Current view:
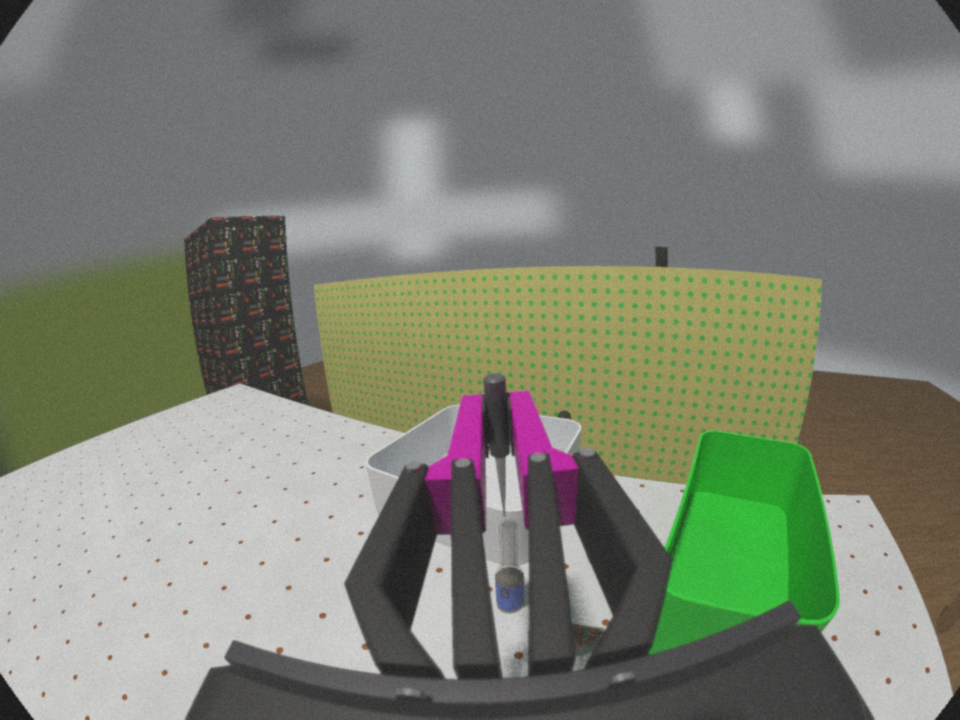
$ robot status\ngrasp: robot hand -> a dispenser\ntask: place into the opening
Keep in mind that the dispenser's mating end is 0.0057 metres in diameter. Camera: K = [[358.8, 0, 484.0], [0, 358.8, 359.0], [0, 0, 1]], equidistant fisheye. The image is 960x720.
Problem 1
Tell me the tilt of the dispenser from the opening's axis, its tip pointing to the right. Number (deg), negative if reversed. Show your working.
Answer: Tip at [504, 516]
50 mm back along its center line: [498, 436]
If it were straight, that would be at [501, 434]
The difference has a component of 2.6 px to the left
At about 2.14 px/mm, that's 2.6 / 2.14 = 1.2 mm
Its top leans asin(1.2 / 50) = 1° that way, so its tip points to the right
Final answer: +1
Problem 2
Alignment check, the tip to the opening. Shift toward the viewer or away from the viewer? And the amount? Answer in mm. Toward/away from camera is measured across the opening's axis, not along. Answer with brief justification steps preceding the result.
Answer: Tip at [504, 516], opening at [508, 524]
Gap along the axis ≈ 20.7 mm
Pushed straight in, it lands at [505, 543]
Its miss has a component of 18.7 px toward the viewer
Scale that way ≈ 1.12 px/mm
Offset = 18.7 / 1.12 = 16.7 mm
Final answer: 16.7 mm away
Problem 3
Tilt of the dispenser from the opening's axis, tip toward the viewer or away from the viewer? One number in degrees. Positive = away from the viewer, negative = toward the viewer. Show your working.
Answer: Tip at [504, 516]
50 mm back along its center line: [498, 436]
If it were straight, that would be at [501, 434]
The difference has a component of 2.4 px toward the viewer
At about 0.96 px/mm, that's 2.4 / 0.96 = 2.5 mm
Its top leans asin(2.5 / 50) = 3° that way, so its tip points away from the viewer
Final answer: +3
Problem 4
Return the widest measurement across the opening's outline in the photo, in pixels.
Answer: 12
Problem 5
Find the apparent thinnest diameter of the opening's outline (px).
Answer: 8
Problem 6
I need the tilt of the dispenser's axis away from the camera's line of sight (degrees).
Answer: 47
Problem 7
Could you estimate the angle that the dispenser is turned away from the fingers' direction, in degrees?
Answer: 90
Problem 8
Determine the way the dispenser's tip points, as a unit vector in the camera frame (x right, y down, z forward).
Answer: [0.08, 0.95, 0.30]
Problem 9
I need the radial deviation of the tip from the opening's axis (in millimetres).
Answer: 16.9
